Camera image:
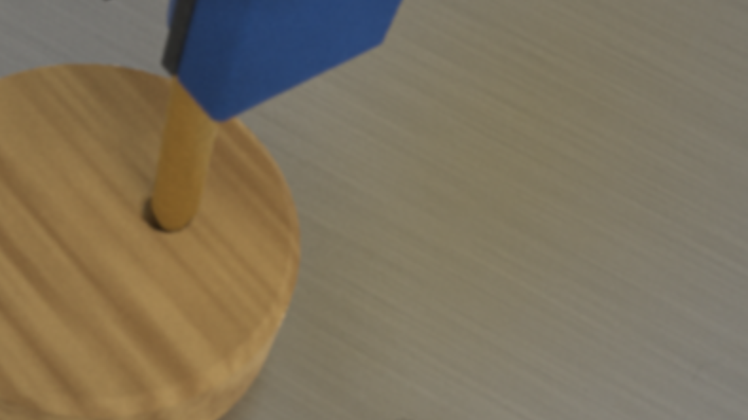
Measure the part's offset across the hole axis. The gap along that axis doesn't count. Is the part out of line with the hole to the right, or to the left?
right

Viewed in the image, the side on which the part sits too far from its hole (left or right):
Right

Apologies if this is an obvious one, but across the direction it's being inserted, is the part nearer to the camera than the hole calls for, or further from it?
nearer

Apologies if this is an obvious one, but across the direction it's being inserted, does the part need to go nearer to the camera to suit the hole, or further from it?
further

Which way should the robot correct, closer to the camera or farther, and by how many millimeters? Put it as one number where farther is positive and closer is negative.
+1.6 mm

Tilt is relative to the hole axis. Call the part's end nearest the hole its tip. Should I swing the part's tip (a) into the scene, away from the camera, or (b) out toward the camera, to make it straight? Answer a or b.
b

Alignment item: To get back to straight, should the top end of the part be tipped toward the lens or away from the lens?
The top end should be tipped 2° away from the lens.
